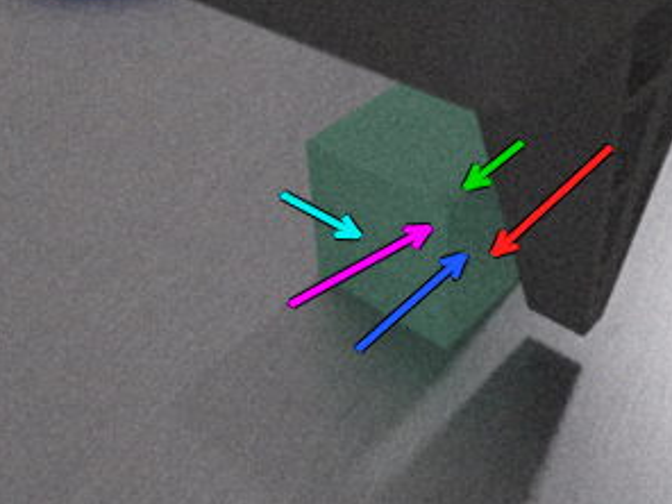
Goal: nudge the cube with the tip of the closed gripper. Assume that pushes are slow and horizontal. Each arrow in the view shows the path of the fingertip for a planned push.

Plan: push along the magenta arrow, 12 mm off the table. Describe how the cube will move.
It slides along with almost no turn.
